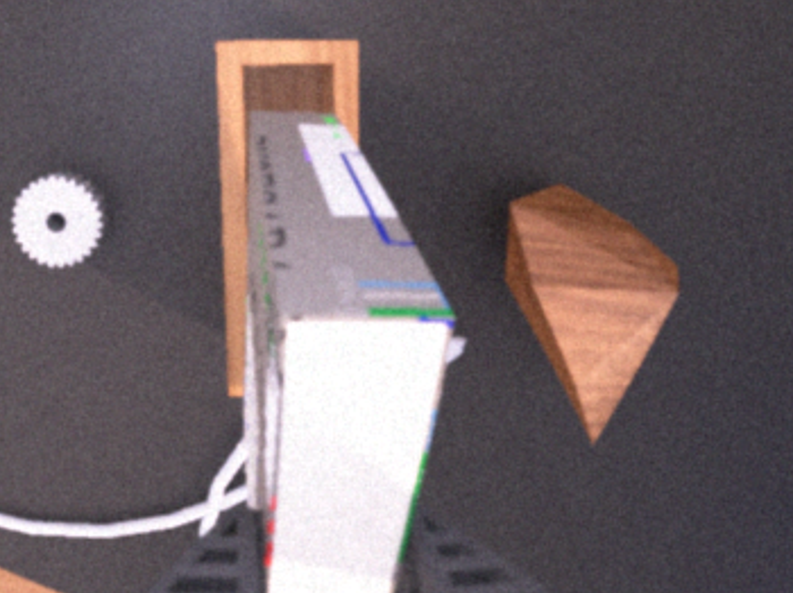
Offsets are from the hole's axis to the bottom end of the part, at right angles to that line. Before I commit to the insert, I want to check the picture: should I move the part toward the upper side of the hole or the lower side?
Move it toward the upper side in the picture.
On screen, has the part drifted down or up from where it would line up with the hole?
Down
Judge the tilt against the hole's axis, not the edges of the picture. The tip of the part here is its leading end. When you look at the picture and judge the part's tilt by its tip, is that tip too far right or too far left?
The tip is too far left.
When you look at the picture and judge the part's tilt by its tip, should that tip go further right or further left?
The tip should go further right.
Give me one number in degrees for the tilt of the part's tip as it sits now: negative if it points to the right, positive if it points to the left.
+2°
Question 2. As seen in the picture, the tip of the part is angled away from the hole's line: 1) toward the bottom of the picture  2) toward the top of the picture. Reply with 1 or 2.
2
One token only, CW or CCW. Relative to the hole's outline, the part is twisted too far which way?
CW
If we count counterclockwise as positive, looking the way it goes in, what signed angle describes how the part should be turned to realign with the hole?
2°
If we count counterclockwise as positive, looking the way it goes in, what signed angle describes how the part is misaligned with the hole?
-2°
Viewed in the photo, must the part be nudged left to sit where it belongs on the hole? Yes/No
No
